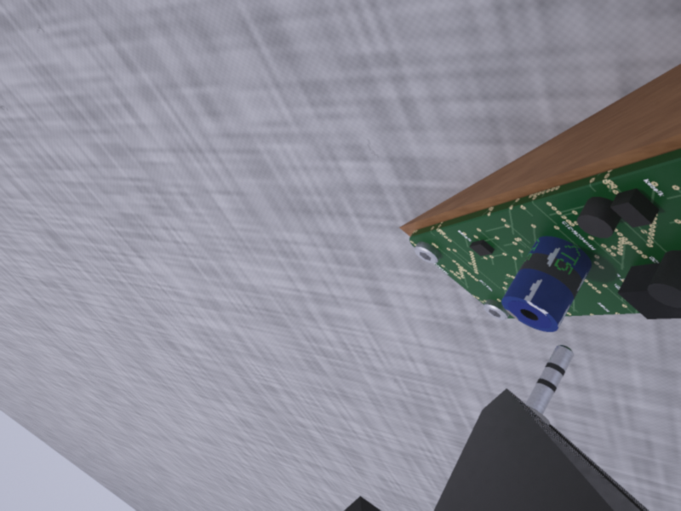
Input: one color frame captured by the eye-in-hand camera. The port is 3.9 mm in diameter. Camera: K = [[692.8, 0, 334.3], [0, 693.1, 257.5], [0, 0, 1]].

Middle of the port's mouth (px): [529, 314]
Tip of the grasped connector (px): [566, 348]
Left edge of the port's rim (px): [520, 309]
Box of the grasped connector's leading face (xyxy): [559, 344, 572, 352]
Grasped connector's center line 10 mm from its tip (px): [541, 394]
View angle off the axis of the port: 69 deg
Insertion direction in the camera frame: [0.54, -0.79, 0.29]
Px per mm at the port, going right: 5.3
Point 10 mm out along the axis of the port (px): [505, 356]
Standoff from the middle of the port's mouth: 4 mm
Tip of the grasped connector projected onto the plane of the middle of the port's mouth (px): [576, 329]

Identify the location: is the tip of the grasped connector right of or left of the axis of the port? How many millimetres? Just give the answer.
9 mm right

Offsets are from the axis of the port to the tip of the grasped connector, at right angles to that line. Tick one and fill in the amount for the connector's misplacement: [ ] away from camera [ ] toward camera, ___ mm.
Toward camera, 5 mm

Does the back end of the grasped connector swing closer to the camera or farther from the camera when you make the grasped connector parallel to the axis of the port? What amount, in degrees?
0 deg
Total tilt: 0 deg
